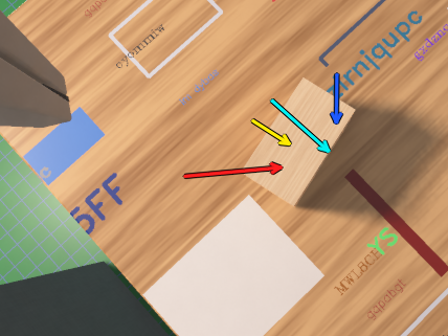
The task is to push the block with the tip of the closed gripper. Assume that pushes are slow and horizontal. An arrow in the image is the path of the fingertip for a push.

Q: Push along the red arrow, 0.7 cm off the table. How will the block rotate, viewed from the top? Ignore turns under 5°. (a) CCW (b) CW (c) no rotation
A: a

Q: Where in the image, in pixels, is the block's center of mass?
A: [298, 146]

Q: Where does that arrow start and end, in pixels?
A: From [185, 176] to [280, 167]
